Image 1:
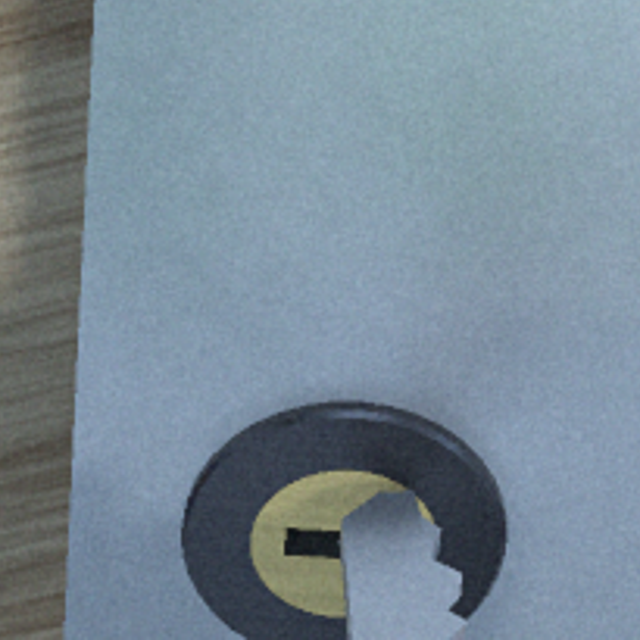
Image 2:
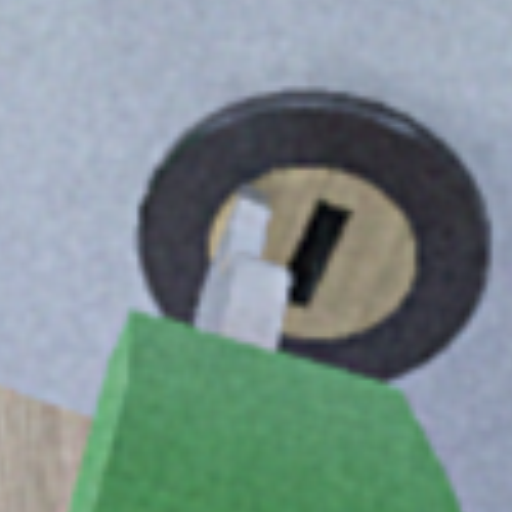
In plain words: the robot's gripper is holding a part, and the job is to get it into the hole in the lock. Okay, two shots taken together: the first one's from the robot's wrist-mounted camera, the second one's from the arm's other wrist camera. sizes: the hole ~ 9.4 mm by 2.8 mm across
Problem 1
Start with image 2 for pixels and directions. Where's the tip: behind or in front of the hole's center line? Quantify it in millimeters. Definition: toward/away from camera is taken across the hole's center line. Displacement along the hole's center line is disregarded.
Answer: 4.8 mm in front

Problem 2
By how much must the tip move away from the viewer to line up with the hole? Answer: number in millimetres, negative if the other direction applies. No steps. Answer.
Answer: 4.8

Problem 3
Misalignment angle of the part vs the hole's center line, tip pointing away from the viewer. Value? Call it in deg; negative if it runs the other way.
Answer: 9

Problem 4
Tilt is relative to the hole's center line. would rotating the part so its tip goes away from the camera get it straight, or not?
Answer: no

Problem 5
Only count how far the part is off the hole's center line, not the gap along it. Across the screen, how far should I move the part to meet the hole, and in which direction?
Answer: 4.9 mm to the right

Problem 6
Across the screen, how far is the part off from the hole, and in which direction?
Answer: 4.9 mm to the left

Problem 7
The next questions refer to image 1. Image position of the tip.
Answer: (395, 502)

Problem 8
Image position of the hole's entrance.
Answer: (344, 544)

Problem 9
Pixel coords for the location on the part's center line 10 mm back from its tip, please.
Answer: (407, 592)

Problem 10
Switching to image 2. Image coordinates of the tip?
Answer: (249, 204)

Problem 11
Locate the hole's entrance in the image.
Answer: (312, 254)

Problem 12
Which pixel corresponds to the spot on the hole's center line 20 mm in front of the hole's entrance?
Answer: (284, 484)

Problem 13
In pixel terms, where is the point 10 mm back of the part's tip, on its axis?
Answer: (228, 288)

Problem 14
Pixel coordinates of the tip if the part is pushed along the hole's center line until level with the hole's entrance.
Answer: (252, 189)

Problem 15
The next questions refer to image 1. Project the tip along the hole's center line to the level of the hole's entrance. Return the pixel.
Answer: (396, 488)

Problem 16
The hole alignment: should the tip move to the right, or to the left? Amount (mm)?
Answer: 3.5 mm left

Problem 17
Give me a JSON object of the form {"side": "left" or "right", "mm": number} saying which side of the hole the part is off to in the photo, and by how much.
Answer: {"side": "right", "mm": 3.5}
